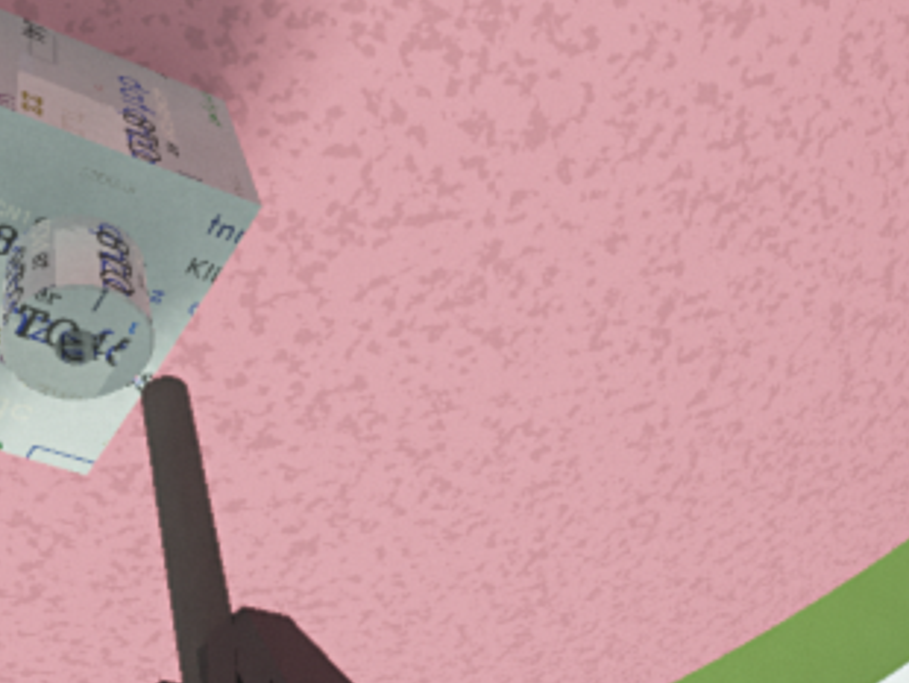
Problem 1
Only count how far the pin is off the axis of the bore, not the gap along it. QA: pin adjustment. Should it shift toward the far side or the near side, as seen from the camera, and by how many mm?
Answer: Far side, 3.2 mm
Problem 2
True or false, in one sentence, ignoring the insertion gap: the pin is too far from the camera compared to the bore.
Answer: False, it is not too far from the camera.
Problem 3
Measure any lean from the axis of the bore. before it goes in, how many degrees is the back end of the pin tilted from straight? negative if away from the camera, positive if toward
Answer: -2.0°
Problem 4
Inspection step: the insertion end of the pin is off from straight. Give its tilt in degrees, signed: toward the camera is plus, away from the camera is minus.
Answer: 2.0°
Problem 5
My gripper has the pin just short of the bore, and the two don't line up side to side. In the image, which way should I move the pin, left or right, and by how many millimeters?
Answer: Left, 8.4 mm
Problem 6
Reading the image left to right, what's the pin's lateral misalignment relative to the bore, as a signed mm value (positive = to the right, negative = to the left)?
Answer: +8.4 mm
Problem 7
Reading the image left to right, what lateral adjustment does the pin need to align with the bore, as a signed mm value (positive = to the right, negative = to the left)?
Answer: -8.4 mm
